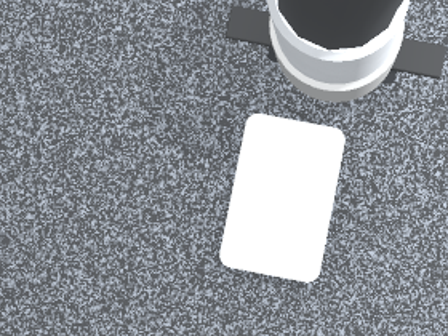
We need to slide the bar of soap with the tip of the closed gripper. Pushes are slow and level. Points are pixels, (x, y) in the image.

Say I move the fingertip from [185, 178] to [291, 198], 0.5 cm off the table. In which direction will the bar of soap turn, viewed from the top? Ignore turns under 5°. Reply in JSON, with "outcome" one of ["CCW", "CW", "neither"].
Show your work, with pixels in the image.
In the image, it goes mostly right.
The center of mass is at [283, 197].
The push's line passes through the center of mass.
Pushing right, through the center of mass, slides it with almost no turn.
Answer: {"outcome": "neither"}
